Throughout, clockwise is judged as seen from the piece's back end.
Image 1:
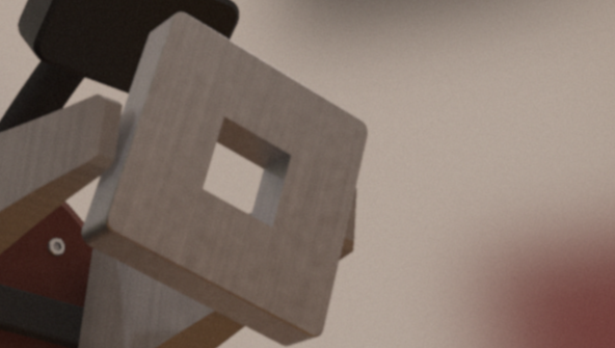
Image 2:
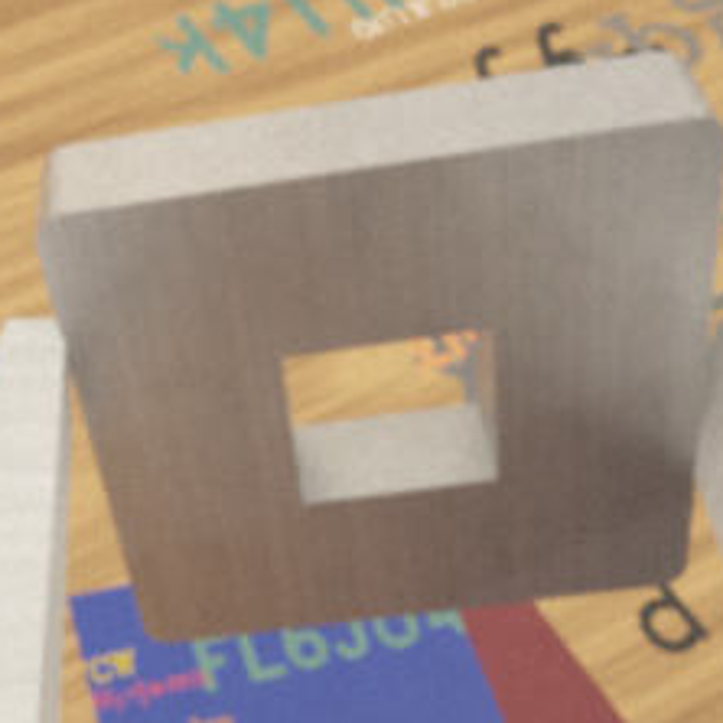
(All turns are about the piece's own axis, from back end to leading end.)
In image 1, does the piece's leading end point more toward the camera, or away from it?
Toward
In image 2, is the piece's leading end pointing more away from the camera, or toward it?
Away
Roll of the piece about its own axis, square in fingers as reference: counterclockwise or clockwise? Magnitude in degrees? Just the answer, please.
Counterclockwise, 10 degrees
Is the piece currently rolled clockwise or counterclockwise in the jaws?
Counterclockwise
